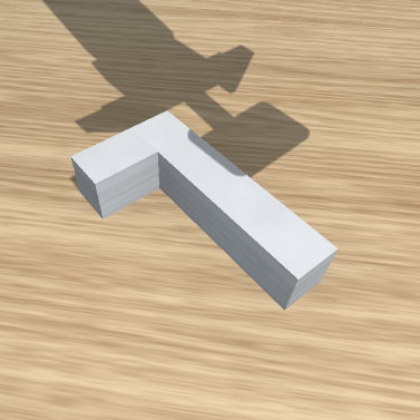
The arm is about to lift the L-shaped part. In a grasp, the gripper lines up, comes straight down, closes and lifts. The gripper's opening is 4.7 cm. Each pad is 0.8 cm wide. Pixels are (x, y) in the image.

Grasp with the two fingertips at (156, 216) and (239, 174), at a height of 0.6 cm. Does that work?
Yes
